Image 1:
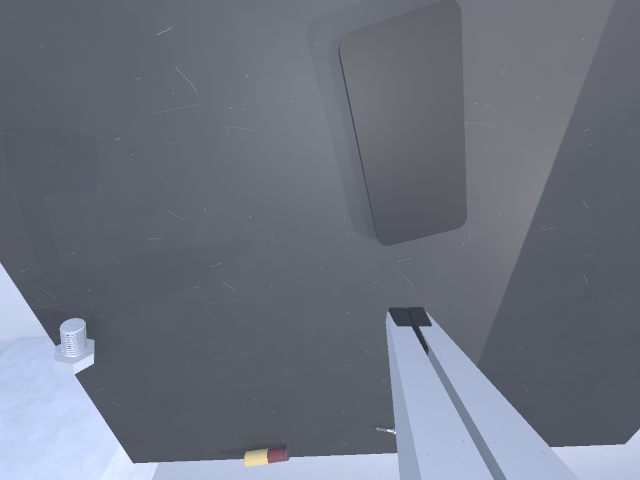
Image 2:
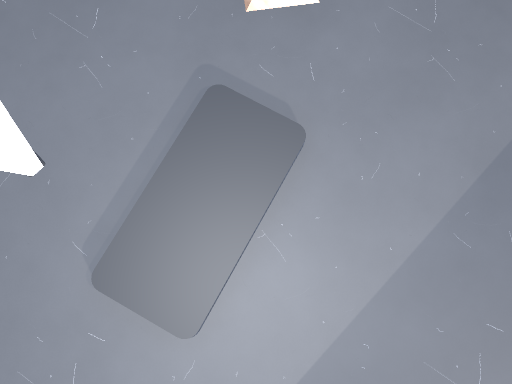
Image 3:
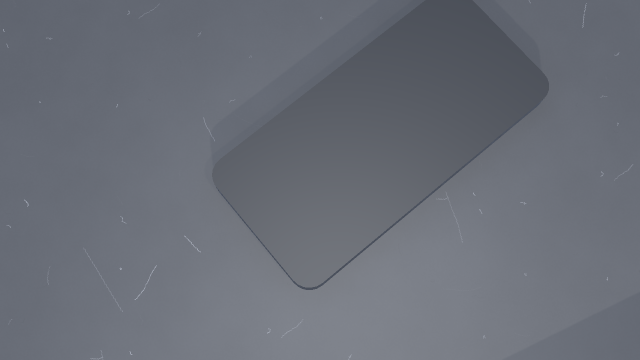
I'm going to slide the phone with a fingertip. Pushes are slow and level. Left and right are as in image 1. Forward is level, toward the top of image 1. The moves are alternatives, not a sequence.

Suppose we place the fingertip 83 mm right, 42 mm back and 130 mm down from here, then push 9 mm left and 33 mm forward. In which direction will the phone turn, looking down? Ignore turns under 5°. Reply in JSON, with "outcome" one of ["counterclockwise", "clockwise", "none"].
{"outcome": "none"}

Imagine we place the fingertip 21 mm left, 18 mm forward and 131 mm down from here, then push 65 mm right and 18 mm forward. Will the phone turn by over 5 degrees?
Yes.

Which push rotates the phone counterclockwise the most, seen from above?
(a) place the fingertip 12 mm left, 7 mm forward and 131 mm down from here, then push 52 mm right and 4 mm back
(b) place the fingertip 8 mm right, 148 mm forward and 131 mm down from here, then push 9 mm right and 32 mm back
(a)

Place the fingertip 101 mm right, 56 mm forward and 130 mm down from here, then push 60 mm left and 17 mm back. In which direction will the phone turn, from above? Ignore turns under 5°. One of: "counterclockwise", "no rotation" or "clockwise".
clockwise
